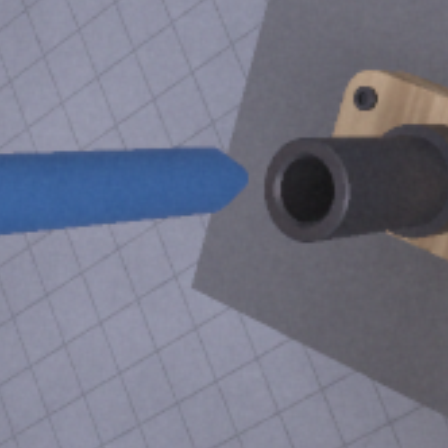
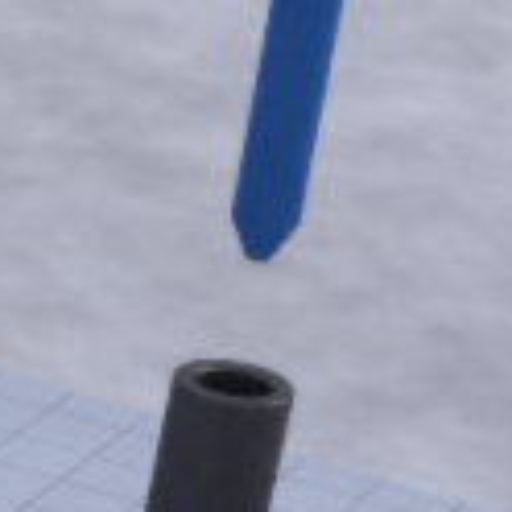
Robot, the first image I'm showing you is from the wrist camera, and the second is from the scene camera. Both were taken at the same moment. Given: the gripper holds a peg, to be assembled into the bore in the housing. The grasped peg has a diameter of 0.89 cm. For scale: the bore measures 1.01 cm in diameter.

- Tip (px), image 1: [239, 177]
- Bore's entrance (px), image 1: [304, 190]
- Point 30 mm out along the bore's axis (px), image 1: [144, 203]
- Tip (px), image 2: [257, 257]
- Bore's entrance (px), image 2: [234, 380]
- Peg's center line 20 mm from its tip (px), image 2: [286, 109]
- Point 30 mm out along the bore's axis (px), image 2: [280, 161]
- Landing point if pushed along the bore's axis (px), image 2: [233, 371]
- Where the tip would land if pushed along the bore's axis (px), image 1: [315, 173]
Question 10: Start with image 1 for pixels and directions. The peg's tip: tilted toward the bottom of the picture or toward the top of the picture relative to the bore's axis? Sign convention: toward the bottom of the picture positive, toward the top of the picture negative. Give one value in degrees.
0
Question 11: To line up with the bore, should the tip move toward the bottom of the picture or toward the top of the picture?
Down
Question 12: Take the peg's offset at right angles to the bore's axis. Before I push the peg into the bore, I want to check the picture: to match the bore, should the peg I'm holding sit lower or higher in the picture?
lower
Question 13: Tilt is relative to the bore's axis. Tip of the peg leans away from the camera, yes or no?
No
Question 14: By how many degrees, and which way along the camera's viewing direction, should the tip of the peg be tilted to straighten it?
2° away from the camera
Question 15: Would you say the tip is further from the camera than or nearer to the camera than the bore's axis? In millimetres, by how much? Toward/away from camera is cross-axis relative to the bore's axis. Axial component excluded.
2.4 mm nearer
